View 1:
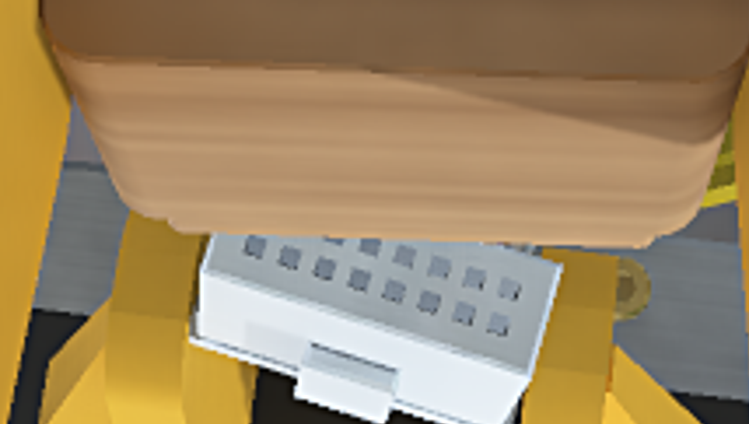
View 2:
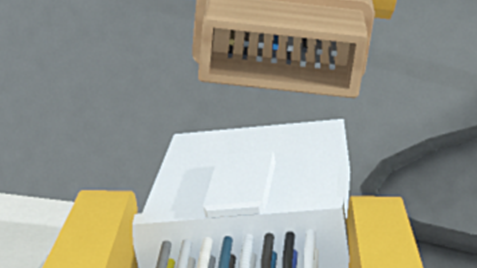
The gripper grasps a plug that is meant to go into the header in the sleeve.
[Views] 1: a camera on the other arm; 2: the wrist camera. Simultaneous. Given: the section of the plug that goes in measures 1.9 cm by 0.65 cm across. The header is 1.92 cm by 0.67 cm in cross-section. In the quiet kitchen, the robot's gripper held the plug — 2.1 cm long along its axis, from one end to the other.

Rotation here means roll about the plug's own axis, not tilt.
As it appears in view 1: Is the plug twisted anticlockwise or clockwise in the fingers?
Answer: Clockwise
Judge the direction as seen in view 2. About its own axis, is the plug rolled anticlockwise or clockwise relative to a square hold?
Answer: Anticlockwise
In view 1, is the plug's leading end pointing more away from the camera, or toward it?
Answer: Toward
